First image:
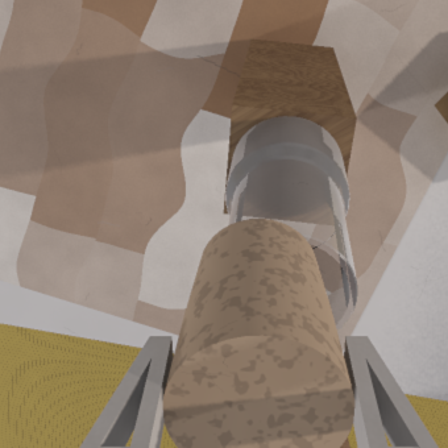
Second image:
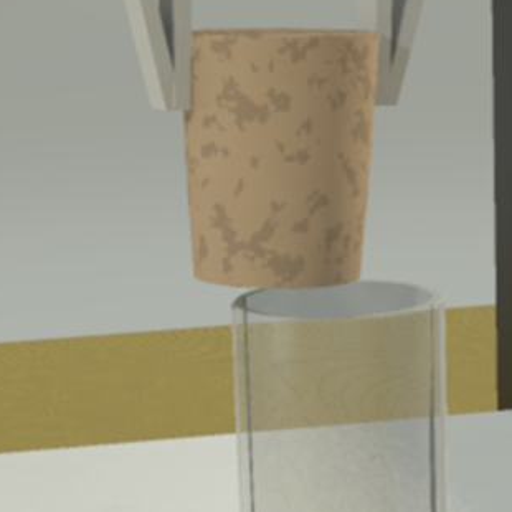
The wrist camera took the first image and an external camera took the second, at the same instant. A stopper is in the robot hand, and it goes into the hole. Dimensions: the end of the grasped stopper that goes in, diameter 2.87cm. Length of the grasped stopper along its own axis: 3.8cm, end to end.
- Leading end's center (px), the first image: [258, 269]
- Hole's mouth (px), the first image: [286, 293]
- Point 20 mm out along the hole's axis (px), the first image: [286, 359]
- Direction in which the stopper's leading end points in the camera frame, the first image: [0.00, -0.35, 0.94]
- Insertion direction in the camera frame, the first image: [0.05, -0.36, 0.93]
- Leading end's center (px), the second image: [276, 276]
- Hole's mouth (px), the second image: [337, 298]
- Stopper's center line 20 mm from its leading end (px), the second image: [278, 147]
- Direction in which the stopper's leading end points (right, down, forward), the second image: [0.00, 0.98, 0.20]
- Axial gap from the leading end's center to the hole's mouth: 0.28 cm
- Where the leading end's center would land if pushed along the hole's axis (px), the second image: [277, 293]
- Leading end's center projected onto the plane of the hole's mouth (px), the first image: [258, 262]
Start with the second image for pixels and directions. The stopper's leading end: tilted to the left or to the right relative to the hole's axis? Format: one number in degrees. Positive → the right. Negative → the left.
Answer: -2.6
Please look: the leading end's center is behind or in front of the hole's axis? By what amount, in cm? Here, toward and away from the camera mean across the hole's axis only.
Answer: 0.54 cm behind
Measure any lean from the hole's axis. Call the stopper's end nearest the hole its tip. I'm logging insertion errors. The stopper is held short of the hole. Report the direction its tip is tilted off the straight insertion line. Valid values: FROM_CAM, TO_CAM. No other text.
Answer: TO_CAM
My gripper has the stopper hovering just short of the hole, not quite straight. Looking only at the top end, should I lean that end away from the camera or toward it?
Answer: Toward the camera.
